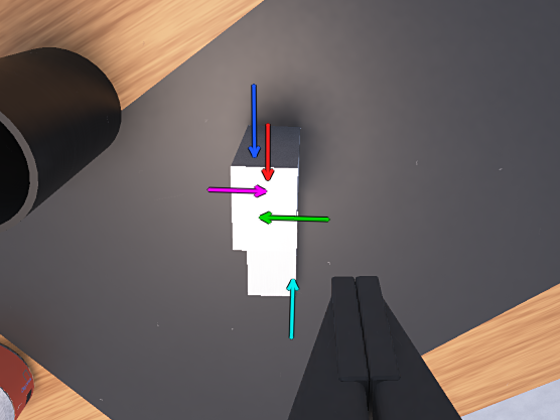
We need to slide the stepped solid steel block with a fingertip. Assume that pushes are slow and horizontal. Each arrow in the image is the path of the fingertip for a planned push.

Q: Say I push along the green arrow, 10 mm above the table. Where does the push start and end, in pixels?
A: From [327, 219] to [261, 217]

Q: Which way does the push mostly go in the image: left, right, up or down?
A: left

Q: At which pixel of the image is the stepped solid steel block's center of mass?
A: [270, 200]

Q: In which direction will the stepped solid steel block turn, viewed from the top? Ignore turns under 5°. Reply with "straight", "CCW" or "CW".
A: CW
